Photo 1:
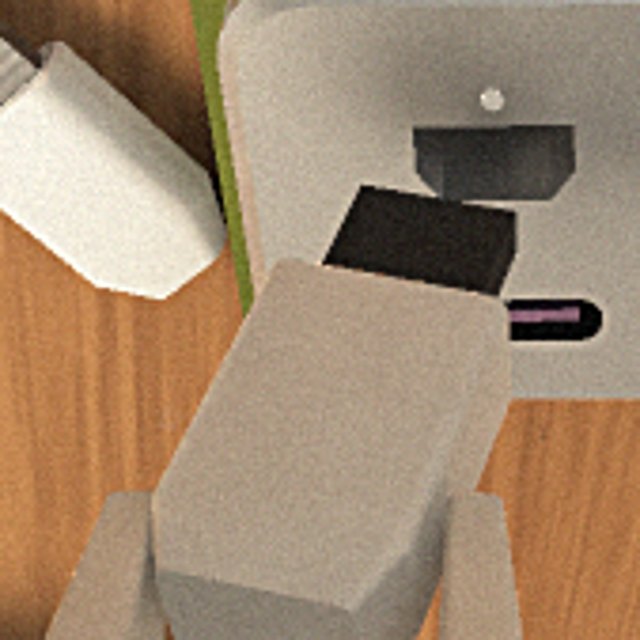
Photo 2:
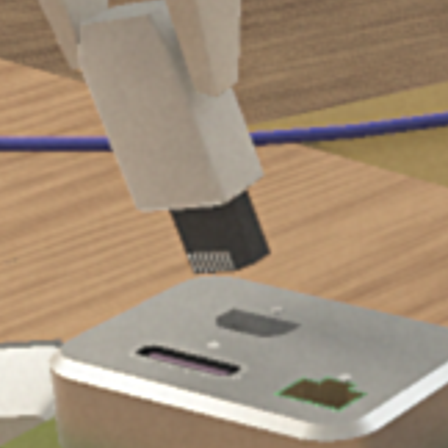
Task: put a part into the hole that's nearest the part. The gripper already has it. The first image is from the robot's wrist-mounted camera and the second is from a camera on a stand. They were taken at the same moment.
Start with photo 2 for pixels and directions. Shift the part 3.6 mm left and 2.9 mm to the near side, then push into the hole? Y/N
No. That move goes the wrong way. Tilt the part's tail end 15.8° right and 5.2° to the near side, pivoting on its leading end. Shift the part 3.6 mm right and 2.9 mm to the near side. Then push it straight in.
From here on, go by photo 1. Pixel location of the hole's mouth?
(495, 164)
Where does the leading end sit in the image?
(441, 228)
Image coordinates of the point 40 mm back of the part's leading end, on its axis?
(289, 564)
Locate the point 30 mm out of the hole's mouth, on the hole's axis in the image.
(489, 369)
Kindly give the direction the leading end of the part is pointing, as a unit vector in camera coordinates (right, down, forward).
[0.25, -0.78, 0.57]
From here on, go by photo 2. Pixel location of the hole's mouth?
(253, 324)
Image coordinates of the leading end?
(228, 264)
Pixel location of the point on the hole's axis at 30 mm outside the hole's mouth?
(241, 161)
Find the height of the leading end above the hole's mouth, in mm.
10.2 mm
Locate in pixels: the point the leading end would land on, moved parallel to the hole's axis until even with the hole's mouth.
(232, 318)
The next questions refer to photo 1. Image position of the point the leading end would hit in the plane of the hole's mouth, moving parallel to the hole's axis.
(445, 163)
